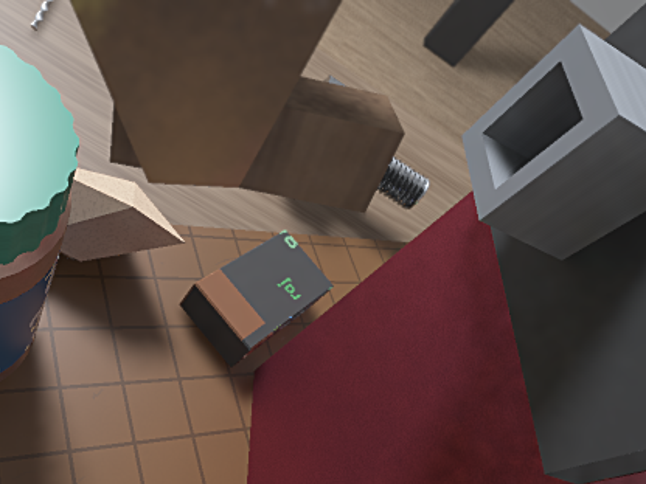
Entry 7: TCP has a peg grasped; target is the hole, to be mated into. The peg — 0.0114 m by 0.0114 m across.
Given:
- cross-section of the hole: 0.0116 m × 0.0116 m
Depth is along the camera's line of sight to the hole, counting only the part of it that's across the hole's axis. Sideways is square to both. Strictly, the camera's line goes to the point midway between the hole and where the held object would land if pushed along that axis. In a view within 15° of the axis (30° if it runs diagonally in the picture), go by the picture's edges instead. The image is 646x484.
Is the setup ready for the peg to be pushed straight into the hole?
No. Swing the peg's rear end 12° toward the top of the picture and 5° nearer to the camera, pivoting on its tip. Turn it 12° clockwise, as seen from its rear end. Move the peg 11 mm toward the top of the picture and 4 mm nearer to the camera. Then guide it straight in.
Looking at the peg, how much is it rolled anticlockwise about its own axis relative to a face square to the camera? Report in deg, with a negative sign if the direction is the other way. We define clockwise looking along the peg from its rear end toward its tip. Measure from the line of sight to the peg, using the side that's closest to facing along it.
-23
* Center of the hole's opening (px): (526, 126)
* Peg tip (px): (375, 154)
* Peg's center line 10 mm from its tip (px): (306, 140)
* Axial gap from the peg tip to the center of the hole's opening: 15 mm
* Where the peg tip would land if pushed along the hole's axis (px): (456, 194)
